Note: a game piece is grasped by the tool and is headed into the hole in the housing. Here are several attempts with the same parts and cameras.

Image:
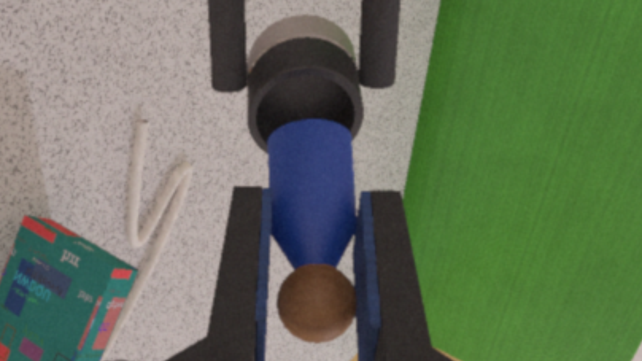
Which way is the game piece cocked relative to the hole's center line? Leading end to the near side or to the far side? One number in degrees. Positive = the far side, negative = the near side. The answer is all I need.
-25

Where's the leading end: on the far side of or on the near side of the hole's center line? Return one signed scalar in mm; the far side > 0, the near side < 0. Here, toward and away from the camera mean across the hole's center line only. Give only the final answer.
-5

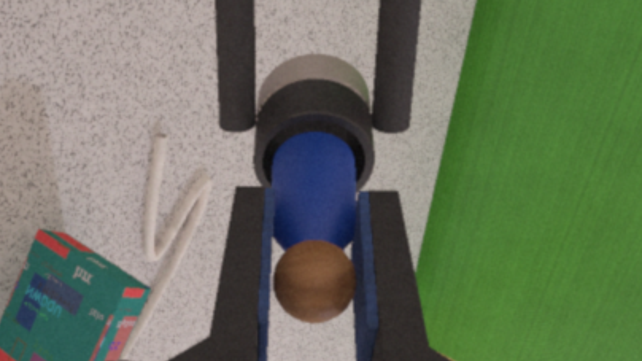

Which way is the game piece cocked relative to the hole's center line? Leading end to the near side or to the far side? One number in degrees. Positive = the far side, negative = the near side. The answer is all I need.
0

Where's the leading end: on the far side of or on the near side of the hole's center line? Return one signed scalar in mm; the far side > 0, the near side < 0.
0

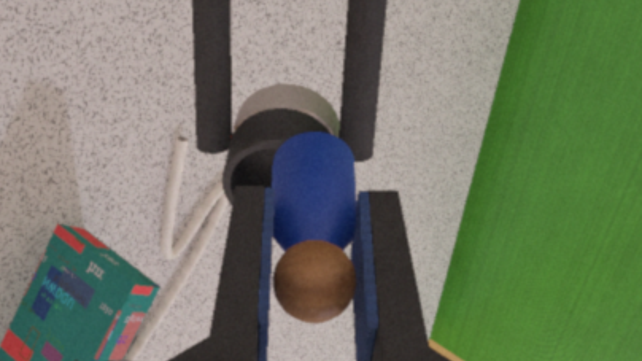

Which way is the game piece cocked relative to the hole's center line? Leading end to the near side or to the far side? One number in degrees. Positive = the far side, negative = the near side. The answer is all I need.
1

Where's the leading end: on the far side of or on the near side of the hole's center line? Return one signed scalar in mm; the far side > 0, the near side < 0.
-12

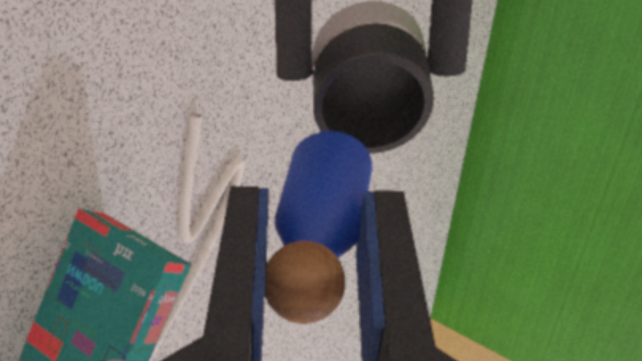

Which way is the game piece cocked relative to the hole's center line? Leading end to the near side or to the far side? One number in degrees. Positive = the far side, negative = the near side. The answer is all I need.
0

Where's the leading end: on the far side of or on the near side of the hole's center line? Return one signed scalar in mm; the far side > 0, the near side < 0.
4

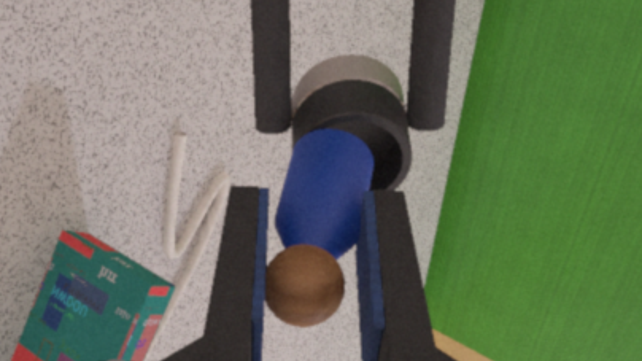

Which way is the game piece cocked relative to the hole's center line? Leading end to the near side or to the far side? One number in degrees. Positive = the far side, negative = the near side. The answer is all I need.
-3

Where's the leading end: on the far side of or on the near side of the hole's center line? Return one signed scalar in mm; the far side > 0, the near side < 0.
-4
